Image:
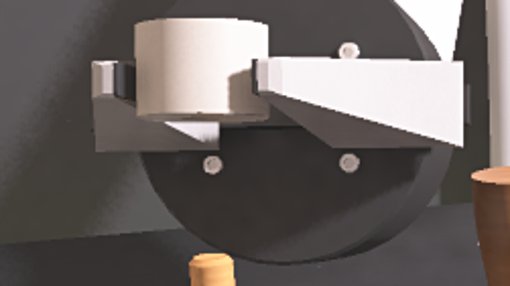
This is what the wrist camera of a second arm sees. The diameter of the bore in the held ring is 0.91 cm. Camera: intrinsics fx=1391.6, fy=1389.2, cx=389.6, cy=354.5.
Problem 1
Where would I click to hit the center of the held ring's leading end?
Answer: (203, 118)
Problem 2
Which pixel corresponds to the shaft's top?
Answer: (210, 256)
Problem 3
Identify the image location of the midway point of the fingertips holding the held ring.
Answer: (184, 77)
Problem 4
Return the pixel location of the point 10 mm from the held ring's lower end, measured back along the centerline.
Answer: (202, 67)
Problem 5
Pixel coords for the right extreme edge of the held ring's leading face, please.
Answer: (269, 118)
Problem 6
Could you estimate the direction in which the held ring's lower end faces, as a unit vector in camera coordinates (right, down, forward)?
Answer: [0.01, 1.00, 0.10]
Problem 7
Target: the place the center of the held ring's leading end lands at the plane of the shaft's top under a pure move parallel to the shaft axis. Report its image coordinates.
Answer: (214, 252)
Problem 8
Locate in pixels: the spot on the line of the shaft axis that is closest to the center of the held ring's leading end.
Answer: (199, 121)
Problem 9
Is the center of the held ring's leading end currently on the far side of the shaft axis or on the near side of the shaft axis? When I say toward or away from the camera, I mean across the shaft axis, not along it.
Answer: far side
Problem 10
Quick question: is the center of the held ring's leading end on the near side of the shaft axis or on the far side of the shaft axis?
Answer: far side
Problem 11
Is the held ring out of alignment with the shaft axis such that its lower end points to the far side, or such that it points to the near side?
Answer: near side
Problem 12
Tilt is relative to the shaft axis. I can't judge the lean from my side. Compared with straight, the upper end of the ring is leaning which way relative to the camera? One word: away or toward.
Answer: away
